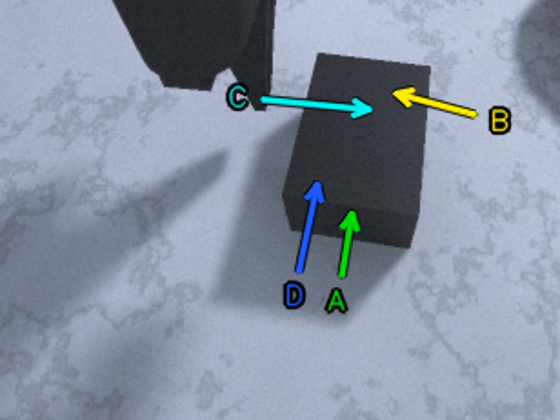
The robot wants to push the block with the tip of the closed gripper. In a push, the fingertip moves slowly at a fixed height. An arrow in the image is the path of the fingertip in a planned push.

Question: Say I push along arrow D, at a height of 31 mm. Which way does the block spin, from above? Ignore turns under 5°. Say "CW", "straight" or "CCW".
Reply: CW
